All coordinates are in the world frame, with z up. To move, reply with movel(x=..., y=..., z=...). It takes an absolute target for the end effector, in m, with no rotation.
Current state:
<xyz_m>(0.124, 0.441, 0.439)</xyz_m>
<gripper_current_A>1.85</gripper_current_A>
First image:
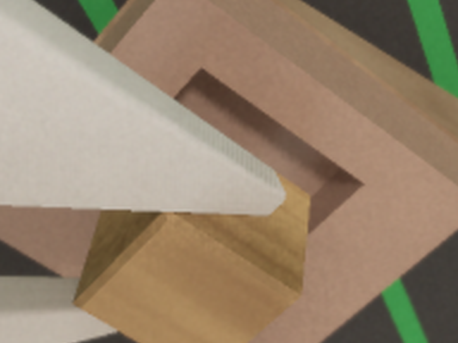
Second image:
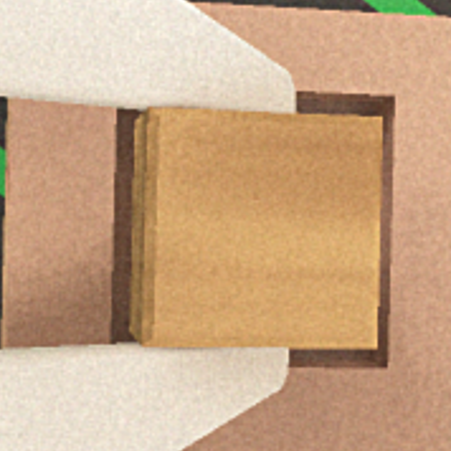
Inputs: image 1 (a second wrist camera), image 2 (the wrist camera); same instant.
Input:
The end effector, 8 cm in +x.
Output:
movel(x=0.204, y=0.441, z=0.439)
